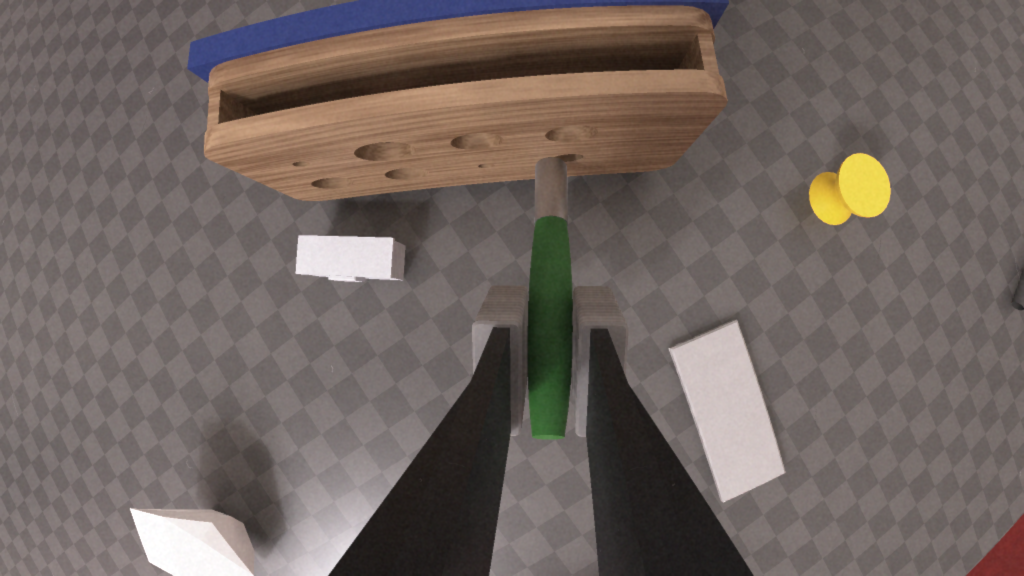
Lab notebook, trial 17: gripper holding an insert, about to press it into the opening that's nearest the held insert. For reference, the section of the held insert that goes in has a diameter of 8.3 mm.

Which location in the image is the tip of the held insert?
[551, 166]
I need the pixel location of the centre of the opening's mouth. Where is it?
[567, 159]
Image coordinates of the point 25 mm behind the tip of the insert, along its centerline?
[550, 251]
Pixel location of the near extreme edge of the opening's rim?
[567, 154]
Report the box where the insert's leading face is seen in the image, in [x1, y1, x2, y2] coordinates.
[536, 157, 566, 174]
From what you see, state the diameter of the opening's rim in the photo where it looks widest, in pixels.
32
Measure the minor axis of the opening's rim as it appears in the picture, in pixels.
9
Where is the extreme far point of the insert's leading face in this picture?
[551, 174]
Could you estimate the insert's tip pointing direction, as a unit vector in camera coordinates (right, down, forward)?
[0.04, -0.92, 0.38]
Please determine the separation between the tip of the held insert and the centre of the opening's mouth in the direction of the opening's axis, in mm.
1.6
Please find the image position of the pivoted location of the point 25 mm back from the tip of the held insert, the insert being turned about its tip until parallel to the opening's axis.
[559, 261]
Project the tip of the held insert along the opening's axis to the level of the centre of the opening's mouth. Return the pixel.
[550, 160]
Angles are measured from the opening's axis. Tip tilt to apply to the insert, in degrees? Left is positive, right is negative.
+3.7°
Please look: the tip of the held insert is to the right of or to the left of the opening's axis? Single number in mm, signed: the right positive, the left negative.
-4.4
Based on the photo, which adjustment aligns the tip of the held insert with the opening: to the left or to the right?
right
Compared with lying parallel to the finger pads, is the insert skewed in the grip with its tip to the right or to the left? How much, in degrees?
0.0°
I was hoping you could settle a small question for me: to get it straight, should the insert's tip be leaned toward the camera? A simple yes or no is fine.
Yes
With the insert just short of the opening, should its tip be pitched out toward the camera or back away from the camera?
Out toward the camera
